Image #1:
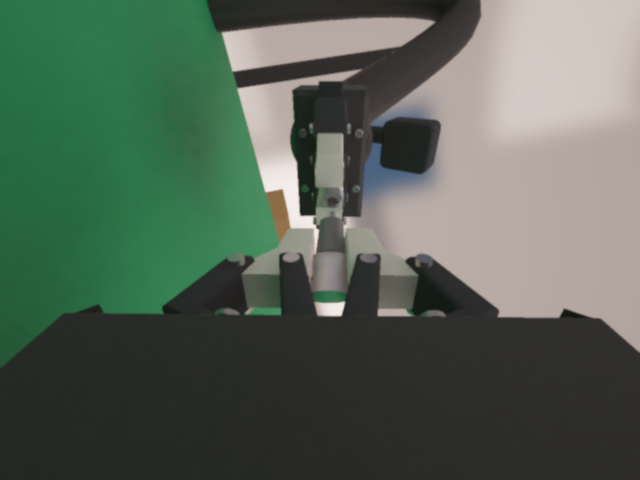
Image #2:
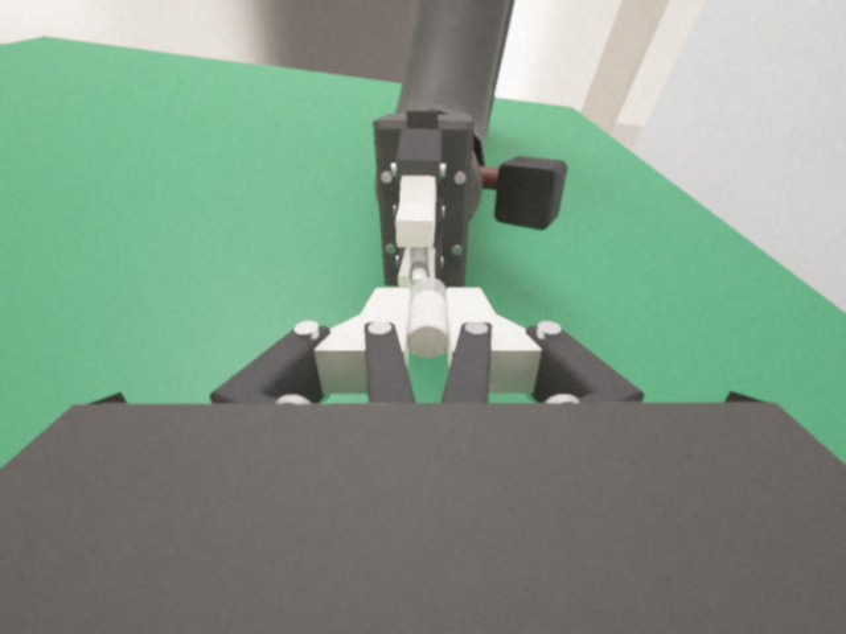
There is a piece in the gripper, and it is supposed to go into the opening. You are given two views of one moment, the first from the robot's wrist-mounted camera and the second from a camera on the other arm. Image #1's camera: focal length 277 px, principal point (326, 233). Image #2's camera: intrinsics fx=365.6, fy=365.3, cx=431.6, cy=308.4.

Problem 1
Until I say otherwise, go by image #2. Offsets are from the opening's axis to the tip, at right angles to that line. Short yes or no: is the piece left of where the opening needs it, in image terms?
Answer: Yes
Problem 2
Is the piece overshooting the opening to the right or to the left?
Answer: left
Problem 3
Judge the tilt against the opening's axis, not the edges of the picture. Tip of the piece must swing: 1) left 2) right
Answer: 1
